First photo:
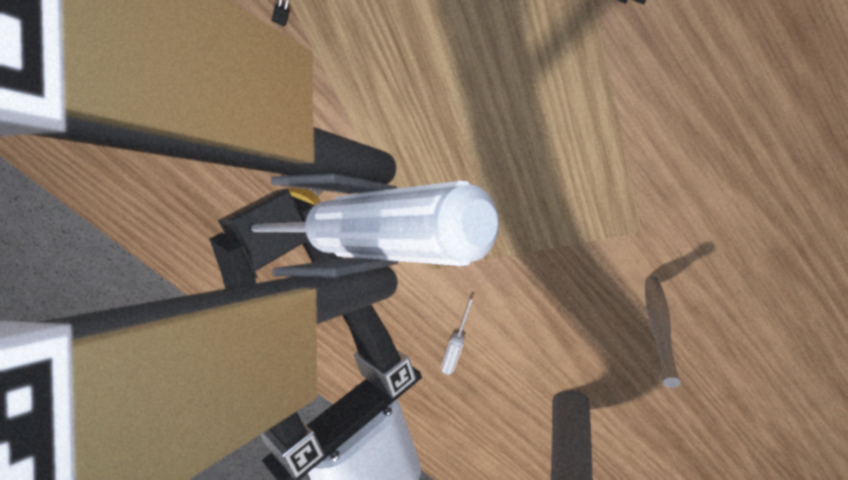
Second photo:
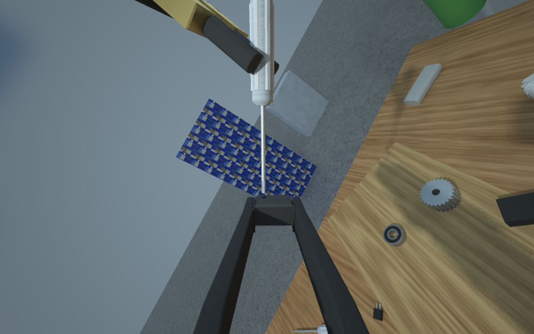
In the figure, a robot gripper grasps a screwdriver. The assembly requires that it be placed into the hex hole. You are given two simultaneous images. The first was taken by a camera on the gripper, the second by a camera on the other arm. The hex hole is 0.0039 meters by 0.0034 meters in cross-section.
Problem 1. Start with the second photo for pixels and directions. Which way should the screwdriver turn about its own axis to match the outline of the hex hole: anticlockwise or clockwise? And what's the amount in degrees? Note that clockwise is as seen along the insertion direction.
Unclear from this view: probably between 9° clockwise and 21° anticlockwise. A closer look or another angle would help.
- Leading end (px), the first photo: [254, 228]
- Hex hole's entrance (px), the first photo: [252, 227]
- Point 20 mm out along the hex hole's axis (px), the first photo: [269, 227]
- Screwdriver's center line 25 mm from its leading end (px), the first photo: [277, 227]
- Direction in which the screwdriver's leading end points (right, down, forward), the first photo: [-0.56, -0.01, 0.83]
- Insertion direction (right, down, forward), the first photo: [-0.56, -0.01, 0.83]
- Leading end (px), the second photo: [263, 192]
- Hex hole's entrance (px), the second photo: [264, 197]
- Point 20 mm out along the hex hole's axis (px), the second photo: [264, 172]
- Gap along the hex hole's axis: 3.7 mm
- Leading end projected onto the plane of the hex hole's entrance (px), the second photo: [263, 197]
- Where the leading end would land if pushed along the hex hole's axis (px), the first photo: [251, 228]

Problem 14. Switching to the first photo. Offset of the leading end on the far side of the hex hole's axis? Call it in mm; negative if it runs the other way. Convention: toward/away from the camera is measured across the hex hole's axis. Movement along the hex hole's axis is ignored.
-0.4
